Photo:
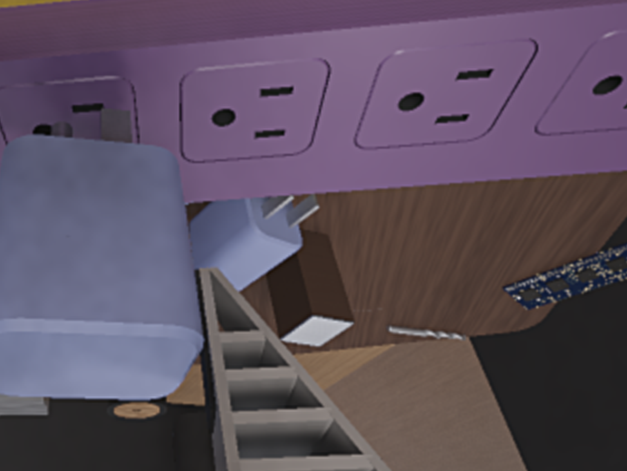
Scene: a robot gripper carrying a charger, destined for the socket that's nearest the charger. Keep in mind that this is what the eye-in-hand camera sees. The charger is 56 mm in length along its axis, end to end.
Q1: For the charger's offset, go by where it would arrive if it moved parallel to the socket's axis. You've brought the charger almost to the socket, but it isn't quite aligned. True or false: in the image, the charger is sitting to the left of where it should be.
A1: False
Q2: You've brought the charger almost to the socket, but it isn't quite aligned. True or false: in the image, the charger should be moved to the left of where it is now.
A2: True
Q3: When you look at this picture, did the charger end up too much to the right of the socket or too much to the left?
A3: right
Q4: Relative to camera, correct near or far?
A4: Far
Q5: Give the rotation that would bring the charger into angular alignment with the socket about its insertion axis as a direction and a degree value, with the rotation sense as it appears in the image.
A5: anticlockwise 14.5 deg
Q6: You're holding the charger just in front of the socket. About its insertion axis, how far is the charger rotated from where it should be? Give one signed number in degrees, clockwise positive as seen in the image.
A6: +14.5°
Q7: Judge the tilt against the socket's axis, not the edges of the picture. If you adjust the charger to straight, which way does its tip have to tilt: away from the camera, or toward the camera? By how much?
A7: Toward the camera, 2.2 degrees
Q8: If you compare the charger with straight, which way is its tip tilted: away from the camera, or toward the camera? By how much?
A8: Away from the camera, 2.2 degrees
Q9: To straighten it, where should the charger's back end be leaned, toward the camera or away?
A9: It should be leaned away from the camera.
